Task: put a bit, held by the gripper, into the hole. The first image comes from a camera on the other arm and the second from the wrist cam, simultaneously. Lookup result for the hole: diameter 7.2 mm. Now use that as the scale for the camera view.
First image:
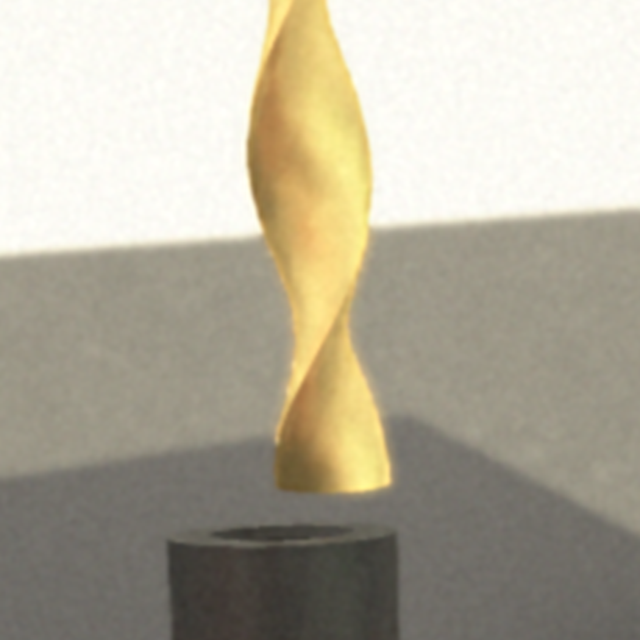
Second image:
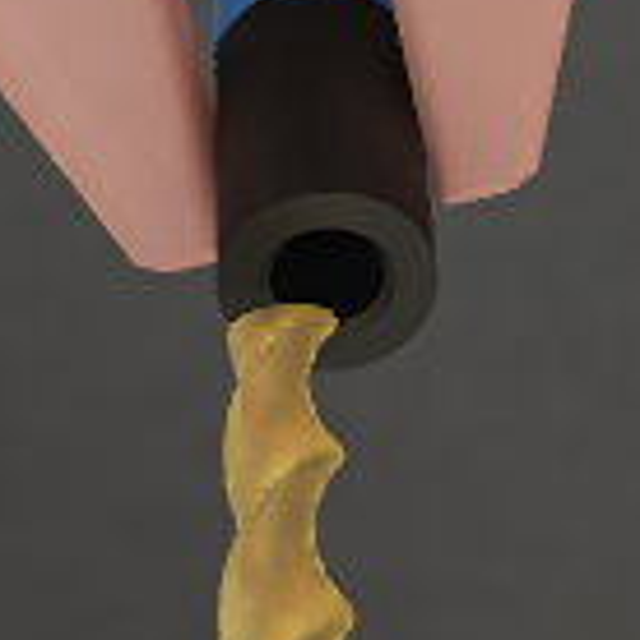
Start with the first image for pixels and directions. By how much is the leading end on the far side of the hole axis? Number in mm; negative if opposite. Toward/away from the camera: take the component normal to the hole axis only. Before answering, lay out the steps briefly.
The first image: leading end at [332, 485], hole at [281, 532]
The second image: leading end at [282, 328], hole at [327, 285]
Let g be the gap along the axis, d the offset away from the first image's camera, and s the offset to the right in the first image
s ≈ 3.1 mm
In the first image it looks 2.7 mm out along the axis: 0.99 g + 0.1 d = 2.7
In the second image it looks 2.4 mm out along the axis: 0.62 g + 0.77 d + 0.15 s = 2.4
Solving: g = 2.7 mm, d = 0.3 mm
Final answer: +0.3
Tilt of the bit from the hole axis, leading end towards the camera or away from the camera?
Away
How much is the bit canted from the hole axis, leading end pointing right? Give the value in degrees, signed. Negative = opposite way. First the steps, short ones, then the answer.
Leading end at [332, 485]
20 mm back along its center line: [306, 125]
If it were straight, that would be at [323, 129]
The difference has a component of 17.5 px left
At about 18.27 px/mm, that's 17.5 / 18.27 = 1.0 mm
Its back end leans asin(1.0 / 20) = 3° that way, so its leading end points right
Final answer: +3
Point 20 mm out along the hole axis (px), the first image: [270, 179]
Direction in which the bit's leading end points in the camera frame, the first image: [0.08, 0.91, 0.41]
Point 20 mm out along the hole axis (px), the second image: [339, 508]
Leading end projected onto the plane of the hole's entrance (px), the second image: [281, 300]
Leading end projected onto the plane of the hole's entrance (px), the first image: [333, 530]
